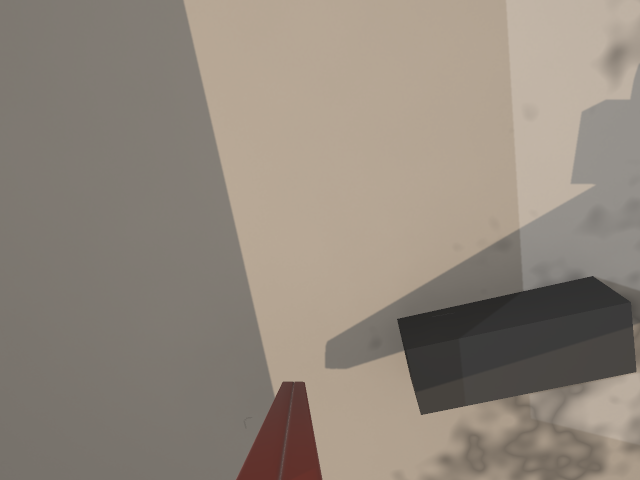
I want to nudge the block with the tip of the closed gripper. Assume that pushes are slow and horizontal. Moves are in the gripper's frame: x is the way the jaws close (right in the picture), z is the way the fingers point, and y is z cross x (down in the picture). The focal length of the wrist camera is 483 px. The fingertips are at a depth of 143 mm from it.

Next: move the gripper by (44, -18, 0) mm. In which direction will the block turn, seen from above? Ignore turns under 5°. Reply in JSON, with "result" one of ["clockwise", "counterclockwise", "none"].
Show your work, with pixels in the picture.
The push goes from (294, 392) to (448, 340).
In the picture, it goes mostly right.
The center of mass is at (509, 343).
The push's line passes above the center of mass.
Pushing right, above the center of mass, turns it clockwise.
Answer: {"result": "clockwise"}

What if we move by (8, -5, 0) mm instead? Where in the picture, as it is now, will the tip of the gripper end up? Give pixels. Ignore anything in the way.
(321, 378)
